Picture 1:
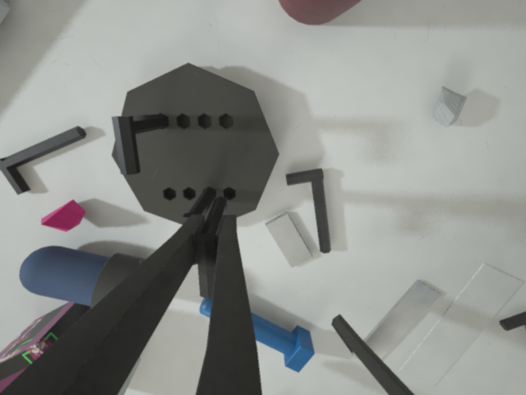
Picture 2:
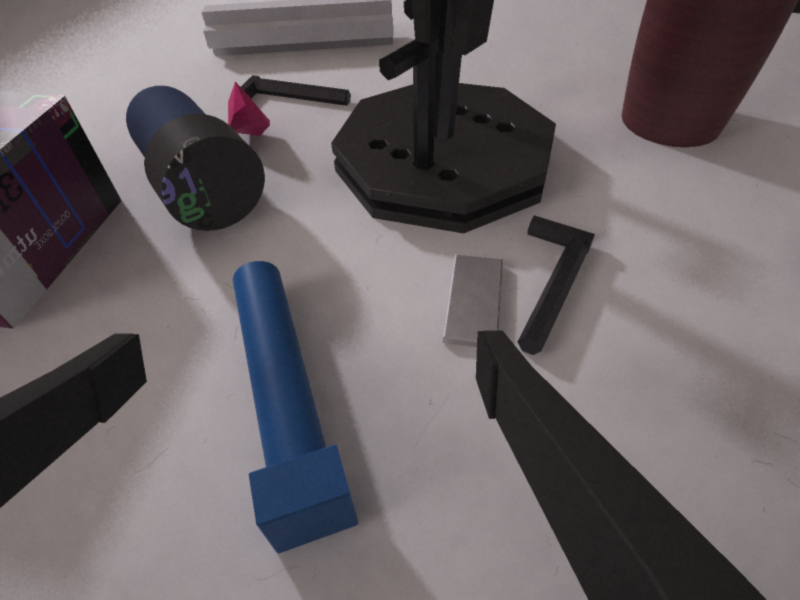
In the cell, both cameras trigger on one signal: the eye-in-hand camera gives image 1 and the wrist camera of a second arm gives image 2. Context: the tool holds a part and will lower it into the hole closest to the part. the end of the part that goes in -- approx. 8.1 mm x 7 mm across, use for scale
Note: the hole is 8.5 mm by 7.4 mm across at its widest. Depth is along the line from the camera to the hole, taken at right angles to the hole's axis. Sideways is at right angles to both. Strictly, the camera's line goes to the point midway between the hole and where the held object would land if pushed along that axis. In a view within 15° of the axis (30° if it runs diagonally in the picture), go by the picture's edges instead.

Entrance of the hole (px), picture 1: [229, 193]
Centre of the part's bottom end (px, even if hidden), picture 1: [220, 202]
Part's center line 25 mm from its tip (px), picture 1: [215, 217]
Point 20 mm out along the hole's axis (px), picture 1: [225, 204]
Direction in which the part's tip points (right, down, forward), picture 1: [-0.05, -0.28, 0.96]
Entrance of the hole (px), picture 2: [448, 174]
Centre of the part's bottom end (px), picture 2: [442, 135]
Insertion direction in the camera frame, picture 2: [0.03, 0.66, 0.75]
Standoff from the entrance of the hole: 16 mm
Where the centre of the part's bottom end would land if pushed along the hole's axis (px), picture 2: [441, 171]
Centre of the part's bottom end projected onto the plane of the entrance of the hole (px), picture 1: [224, 194]
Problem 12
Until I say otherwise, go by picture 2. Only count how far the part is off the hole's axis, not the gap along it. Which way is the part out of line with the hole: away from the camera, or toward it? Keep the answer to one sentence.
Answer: It is out of line away from the camera.
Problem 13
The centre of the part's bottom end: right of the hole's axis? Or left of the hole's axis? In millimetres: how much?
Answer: Left, 3 mm
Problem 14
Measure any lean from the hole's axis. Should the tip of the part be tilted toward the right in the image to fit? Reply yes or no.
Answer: yes
